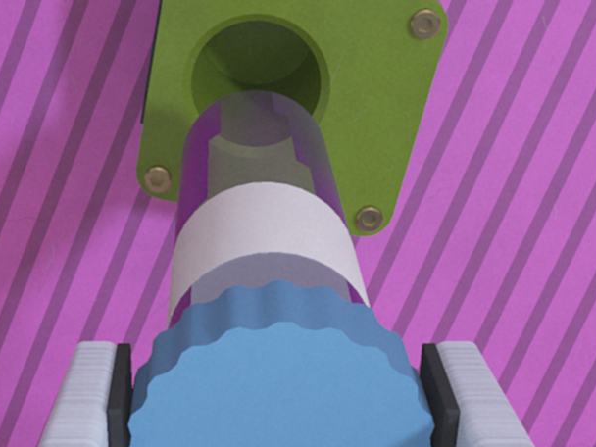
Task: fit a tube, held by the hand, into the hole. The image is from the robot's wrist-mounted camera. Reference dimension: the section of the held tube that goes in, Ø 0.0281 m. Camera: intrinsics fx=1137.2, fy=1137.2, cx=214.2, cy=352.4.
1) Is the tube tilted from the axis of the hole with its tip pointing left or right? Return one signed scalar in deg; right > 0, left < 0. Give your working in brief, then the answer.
Tip at (254, 160)
50 mm back along its center line: (263, 264)
If it were straight, that would be at (251, 283)
The difference has a component of 11.3 px right
At about 6.42 px/mm, that's 11.3 / 6.42 = 1.8 mm
Its tail end leans asin(1.8 / 50) = 2° that way, so its tip points left
=> -2
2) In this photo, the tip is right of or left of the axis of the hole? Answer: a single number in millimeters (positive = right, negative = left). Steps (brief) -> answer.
Tip at (254, 160), hole at (255, 88)
Gap along the axis ≈ 42.8 mm
Pushed straight in, it lands at (255, 87)
Its miss has a component of 0.1 px right
Scale that way ≈ 4.43 px/mm
Offset = 0.1 / 4.43 = 0.0 mm
=> 0.0
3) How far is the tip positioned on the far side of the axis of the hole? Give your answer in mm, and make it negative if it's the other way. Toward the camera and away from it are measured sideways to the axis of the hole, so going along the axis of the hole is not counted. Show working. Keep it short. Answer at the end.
Tip at (254, 160), hole at (255, 88)
Gap along the axis ≈ 42.8 mm
Pushed straight in, it lands at (255, 87)
Its miss has a component of 0.7 px toward the camera
Scale that way ≈ 4.31 px/mm
Offset = 0.7 / 4.31 = 0.2 mm
=> -0.2
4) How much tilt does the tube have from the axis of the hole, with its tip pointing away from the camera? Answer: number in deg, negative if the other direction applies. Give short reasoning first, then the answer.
Tip at (254, 160)
50 mm back along its center line: (263, 264)
If it were straight, that would be at (251, 283)
The difference has a component of 18.6 px toward the camera
At about 5.69 px/mm, that's 18.6 / 5.69 = 3.3 mm
Its tail end leans asin(3.3 / 50) = 4° that way, so its tip points away from the camera
=> 4
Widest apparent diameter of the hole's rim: 131 px
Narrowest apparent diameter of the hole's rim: 126 px
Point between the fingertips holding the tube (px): (274, 391)
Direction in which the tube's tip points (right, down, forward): [0.00, -0.47, 0.88]
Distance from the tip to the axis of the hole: 0.2 mm
